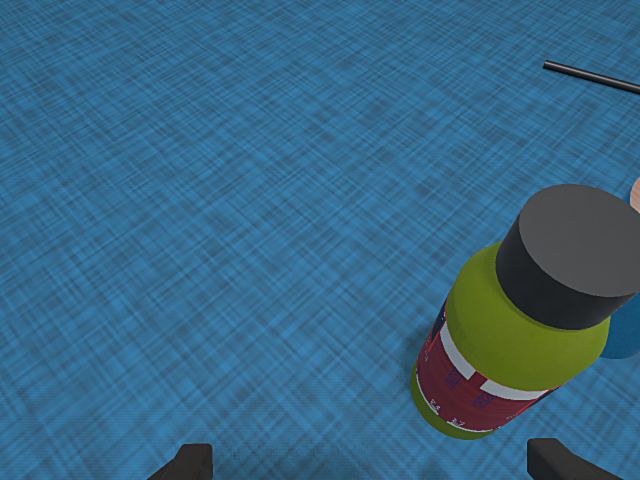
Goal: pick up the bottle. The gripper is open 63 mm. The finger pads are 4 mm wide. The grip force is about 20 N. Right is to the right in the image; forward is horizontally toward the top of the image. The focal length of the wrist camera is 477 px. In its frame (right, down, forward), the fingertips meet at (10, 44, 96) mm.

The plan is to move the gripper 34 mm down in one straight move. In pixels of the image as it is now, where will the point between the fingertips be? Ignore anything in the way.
(358, 479)

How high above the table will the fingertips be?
54 mm

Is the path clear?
Yes

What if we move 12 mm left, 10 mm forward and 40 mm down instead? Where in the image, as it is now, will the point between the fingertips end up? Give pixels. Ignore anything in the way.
(311, 443)

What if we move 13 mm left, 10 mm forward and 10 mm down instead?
(306, 418)

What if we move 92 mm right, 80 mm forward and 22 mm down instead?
(628, 205)

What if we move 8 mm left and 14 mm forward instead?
(331, 388)

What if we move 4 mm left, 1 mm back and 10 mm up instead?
(353, 452)
